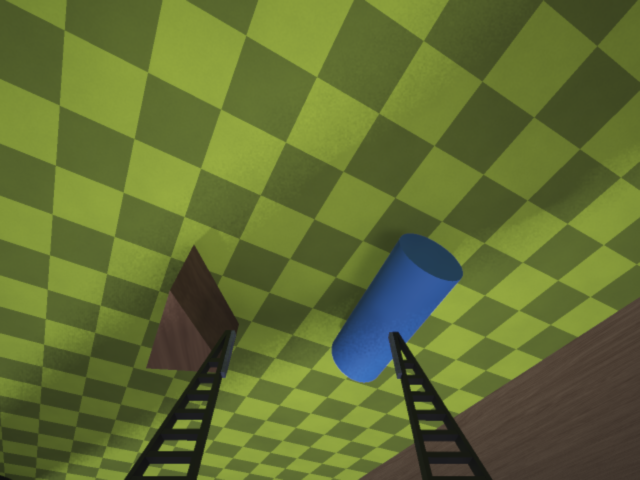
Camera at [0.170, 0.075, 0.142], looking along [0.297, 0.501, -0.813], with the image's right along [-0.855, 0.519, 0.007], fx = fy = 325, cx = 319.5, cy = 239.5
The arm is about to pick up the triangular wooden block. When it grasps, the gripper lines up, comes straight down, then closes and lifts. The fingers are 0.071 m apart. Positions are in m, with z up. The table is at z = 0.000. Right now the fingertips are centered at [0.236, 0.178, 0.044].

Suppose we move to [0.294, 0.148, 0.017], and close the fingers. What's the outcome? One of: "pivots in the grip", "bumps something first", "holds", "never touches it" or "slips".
holds

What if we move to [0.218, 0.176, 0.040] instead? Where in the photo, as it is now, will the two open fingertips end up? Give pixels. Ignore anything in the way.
[264, 309] and [419, 311]

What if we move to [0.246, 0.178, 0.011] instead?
[234, 289] and [361, 291]

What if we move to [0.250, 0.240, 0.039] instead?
[286, 391] and [407, 392]

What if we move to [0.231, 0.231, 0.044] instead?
[305, 383] and [436, 384]
